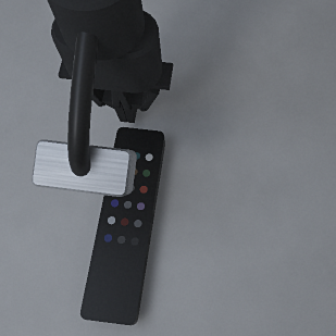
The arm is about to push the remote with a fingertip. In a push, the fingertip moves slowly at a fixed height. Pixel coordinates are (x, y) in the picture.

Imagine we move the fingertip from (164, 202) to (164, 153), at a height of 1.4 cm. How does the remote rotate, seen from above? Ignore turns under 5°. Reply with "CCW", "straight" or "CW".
straight
